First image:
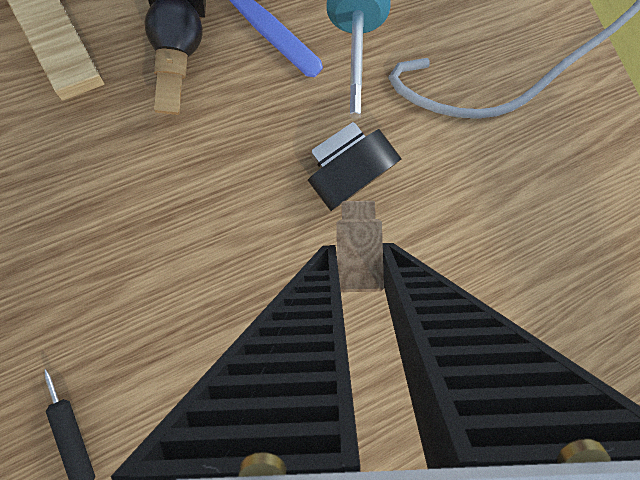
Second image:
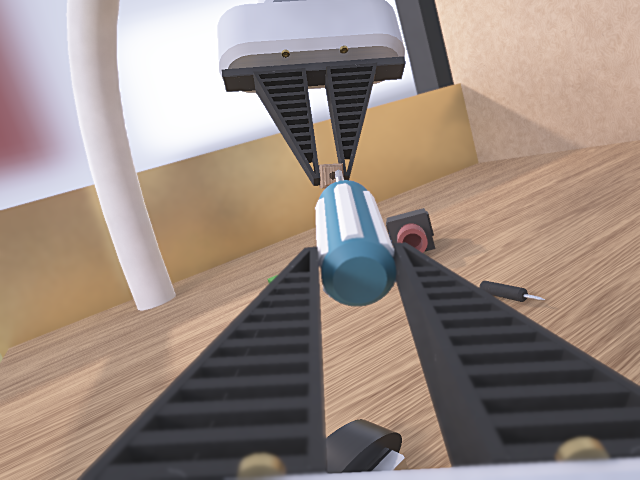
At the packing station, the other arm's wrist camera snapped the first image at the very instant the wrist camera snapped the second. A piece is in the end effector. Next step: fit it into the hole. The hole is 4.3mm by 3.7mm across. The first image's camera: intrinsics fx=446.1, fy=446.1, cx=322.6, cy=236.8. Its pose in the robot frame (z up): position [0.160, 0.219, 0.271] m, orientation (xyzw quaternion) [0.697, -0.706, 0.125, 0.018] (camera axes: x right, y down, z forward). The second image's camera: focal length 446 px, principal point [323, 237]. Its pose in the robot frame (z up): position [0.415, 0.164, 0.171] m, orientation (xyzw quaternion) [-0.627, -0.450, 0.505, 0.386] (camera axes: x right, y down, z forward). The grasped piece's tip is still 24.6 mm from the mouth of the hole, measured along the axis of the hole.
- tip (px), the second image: [338, 173]
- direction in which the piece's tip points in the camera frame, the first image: [-0.05, 0.92, -0.39]
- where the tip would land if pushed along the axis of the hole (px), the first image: [357, 203]
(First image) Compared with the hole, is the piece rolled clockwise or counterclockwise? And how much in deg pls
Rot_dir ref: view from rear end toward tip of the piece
Unclear from this view: probably between 26 degrees clockwise and 8 degrees counterclockwise. A closer look or another angle would help.
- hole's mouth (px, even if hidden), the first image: [357, 203]
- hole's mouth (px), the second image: [333, 175]
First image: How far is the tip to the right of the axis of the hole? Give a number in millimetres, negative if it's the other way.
-0.1
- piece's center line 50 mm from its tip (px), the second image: [346, 214]
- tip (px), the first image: [355, 115]
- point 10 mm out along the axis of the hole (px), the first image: [356, 168]
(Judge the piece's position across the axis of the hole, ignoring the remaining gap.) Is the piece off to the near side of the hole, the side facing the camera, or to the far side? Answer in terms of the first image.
near
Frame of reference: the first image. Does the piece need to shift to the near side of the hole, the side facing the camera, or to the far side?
far
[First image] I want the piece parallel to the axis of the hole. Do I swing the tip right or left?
right
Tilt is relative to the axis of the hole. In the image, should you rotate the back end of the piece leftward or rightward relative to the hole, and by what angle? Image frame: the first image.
Leftward, 3°
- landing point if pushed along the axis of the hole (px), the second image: [333, 173]
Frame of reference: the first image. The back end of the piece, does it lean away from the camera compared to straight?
Yes
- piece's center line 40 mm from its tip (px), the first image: [358, 12]
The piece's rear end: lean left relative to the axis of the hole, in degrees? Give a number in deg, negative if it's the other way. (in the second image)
2
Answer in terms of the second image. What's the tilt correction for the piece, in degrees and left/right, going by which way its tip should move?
2° left
